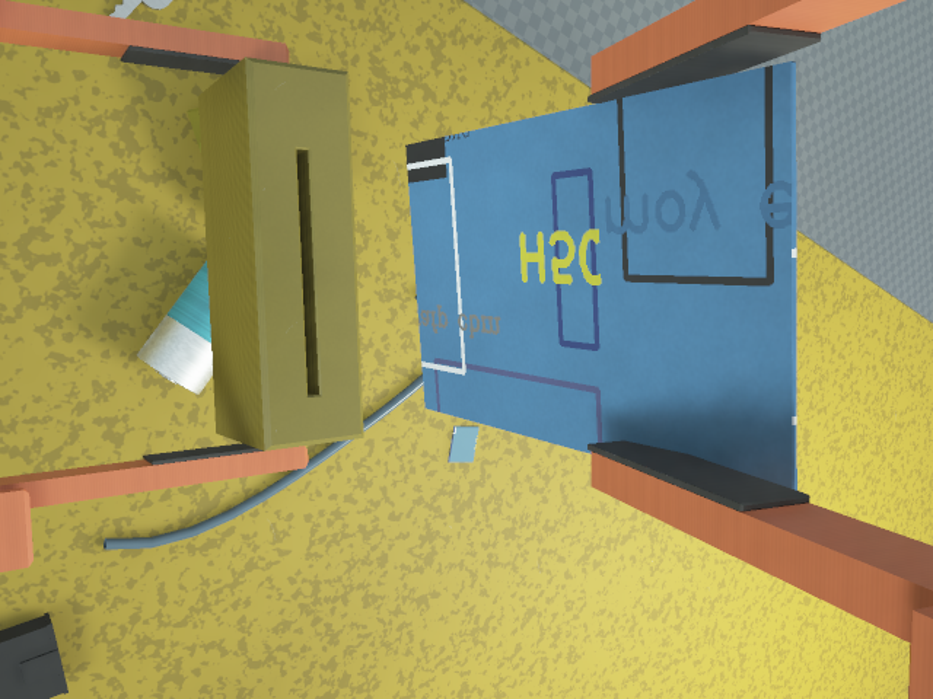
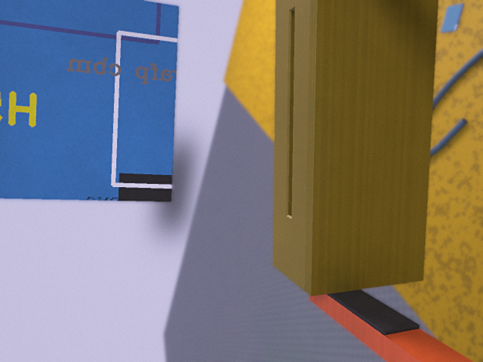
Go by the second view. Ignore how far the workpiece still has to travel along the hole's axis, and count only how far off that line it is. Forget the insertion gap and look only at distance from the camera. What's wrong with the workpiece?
Too far from the camera.
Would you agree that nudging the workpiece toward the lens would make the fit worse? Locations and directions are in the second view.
No
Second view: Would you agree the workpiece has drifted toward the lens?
No
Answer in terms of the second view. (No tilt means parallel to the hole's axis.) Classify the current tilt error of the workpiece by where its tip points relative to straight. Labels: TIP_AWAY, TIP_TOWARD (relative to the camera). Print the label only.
TIP_TOWARD
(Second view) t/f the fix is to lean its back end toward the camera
true
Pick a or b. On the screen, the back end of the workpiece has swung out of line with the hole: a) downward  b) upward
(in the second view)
b
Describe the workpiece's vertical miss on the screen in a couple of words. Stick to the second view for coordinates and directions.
Too far up
